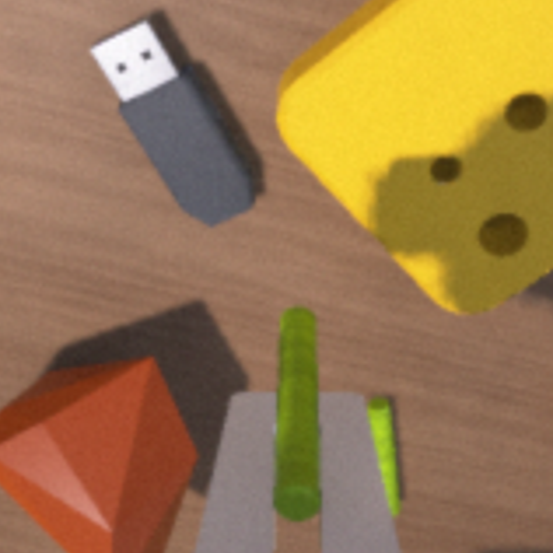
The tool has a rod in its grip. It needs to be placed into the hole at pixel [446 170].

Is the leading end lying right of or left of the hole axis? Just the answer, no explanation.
Left
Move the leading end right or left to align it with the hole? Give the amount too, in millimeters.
Right, 26.9 mm
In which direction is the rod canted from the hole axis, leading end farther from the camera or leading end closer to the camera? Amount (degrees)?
Closer, 0.2°
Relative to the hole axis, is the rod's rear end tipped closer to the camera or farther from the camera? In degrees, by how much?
Farther, 0.2°
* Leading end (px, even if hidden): [298, 319]
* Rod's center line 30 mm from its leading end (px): [297, 501]
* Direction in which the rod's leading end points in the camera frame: [0.00, -0.35, 0.94]
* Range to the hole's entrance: 15.9 cm
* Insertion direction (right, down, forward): [0.00, -0.35, 0.94]
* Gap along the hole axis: 40.6 mm
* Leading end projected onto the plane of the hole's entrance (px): [298, 178]
